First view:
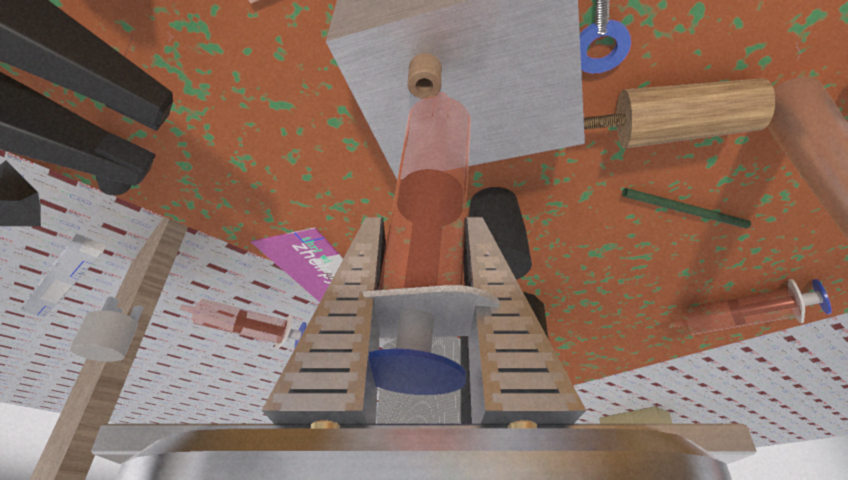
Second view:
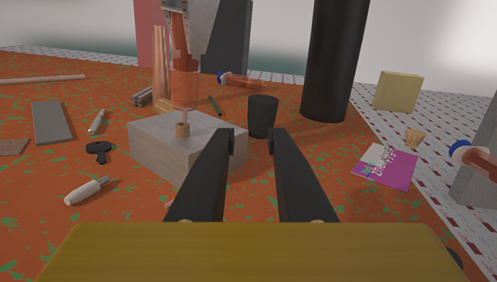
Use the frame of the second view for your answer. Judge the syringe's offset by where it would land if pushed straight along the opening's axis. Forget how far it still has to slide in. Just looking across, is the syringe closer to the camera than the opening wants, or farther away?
farther away

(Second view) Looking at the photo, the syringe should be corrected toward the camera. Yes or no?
Yes

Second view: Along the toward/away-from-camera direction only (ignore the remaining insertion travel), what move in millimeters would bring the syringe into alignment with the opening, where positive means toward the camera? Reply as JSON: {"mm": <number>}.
{"mm": 7.5}

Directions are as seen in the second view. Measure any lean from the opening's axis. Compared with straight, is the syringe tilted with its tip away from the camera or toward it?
It's tilted with its tip away from the camera.

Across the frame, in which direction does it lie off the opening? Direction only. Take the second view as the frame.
right
